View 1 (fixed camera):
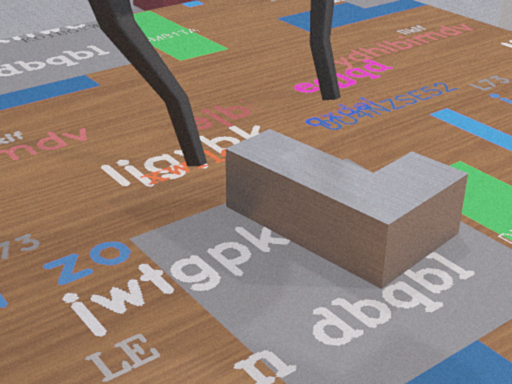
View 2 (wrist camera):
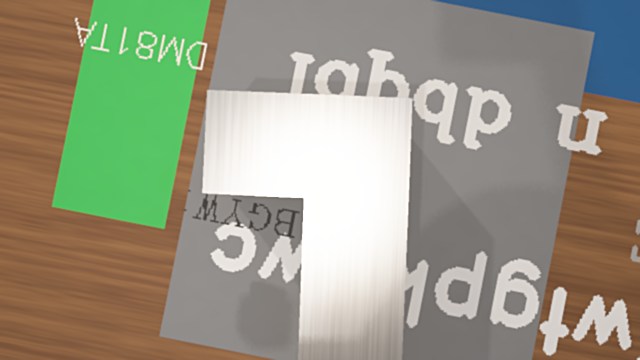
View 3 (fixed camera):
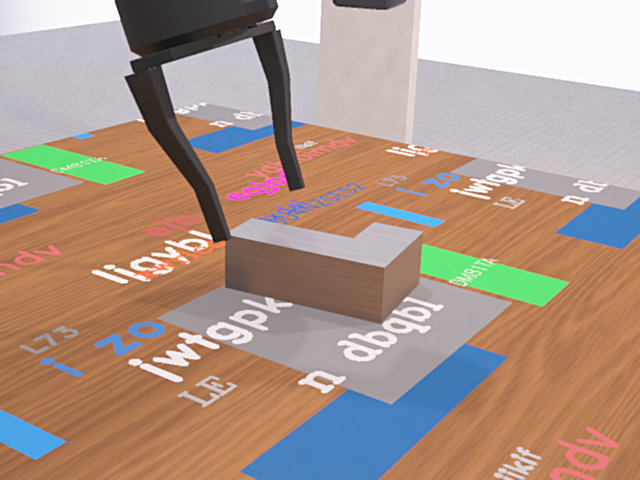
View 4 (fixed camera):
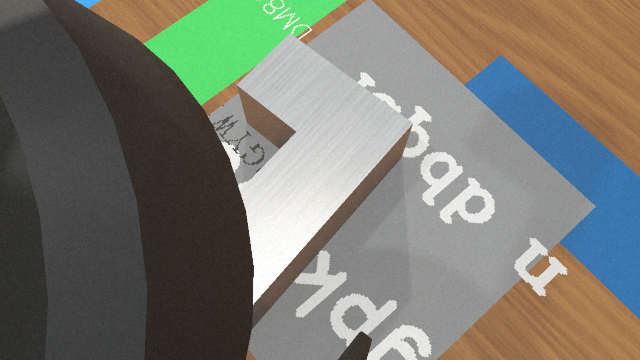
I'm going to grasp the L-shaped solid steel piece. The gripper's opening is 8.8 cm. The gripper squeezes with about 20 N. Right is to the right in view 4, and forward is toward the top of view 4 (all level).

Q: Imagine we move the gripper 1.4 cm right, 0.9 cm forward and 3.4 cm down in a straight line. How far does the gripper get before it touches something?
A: All the way
